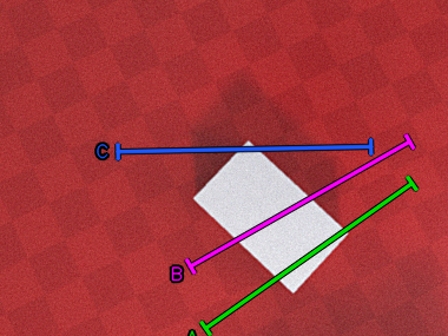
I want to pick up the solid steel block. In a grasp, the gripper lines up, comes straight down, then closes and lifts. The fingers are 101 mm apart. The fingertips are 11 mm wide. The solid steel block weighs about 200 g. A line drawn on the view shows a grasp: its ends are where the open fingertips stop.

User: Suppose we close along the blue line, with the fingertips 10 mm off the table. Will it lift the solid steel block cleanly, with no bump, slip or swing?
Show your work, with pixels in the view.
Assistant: Open fingertips: (118, 151) and (371, 146)
Way in: clear.
The fingers overlap it by 5 mm from their tips.
They only catch its edge, so the first finger pushes it aside.
Answer: No.
